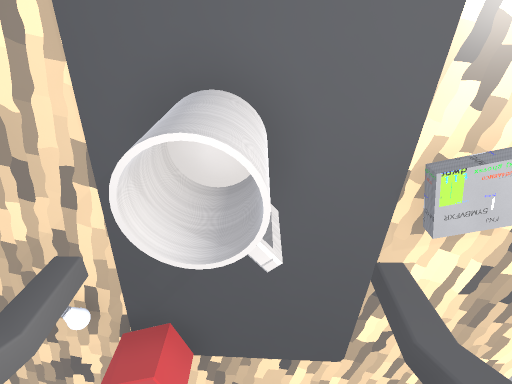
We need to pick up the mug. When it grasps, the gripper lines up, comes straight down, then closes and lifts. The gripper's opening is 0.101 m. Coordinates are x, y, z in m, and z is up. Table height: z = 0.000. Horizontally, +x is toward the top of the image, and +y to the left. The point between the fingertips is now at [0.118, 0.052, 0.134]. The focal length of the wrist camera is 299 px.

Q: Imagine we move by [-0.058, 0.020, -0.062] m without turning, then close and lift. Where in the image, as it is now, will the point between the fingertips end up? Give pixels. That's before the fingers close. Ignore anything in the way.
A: [209, 265]

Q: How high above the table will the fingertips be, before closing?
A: 0.071 m

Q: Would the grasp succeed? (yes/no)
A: no
